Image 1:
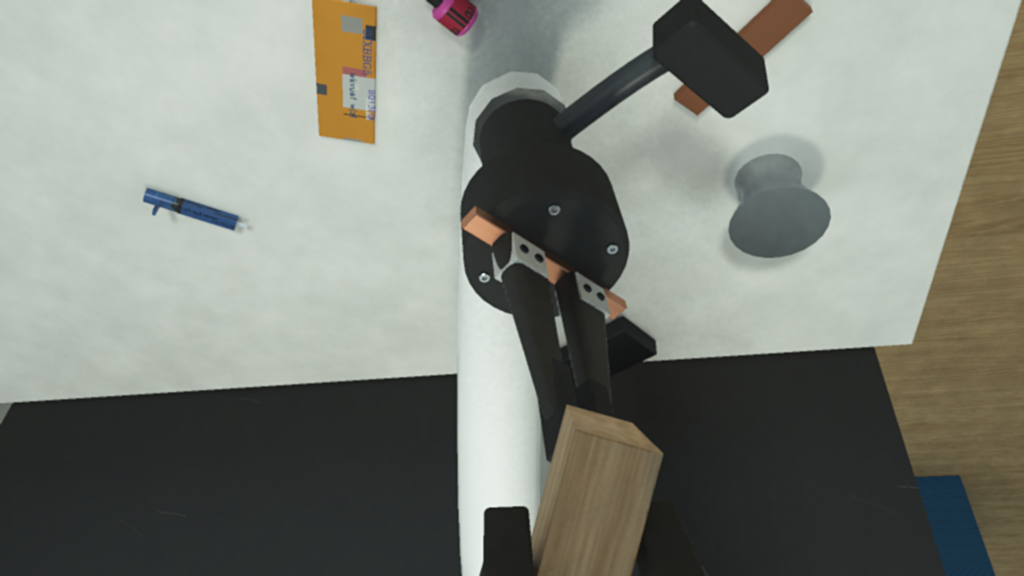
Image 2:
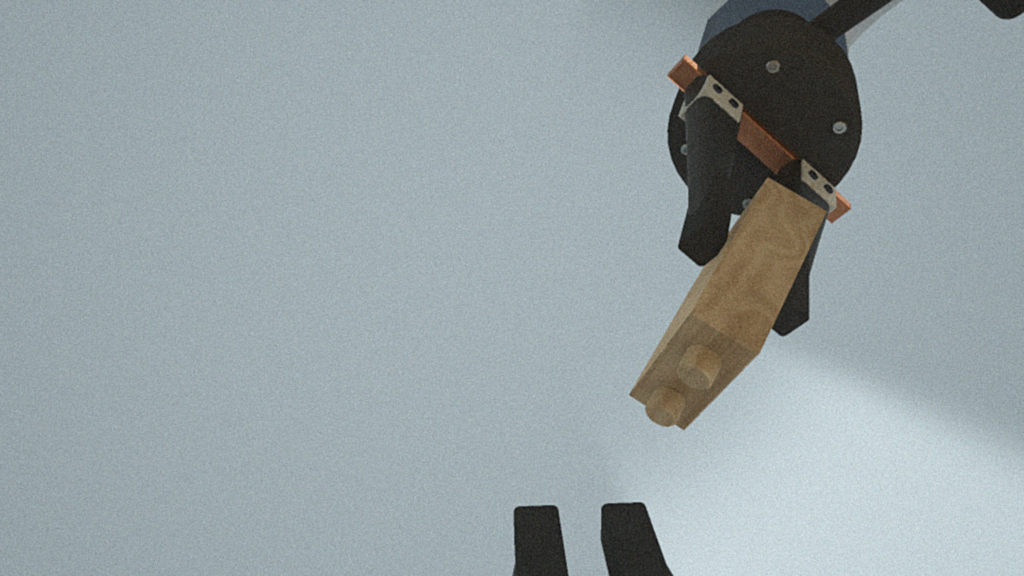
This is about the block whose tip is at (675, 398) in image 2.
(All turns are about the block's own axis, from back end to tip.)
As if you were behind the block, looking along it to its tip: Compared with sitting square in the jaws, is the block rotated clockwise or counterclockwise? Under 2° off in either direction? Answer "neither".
Clockwise
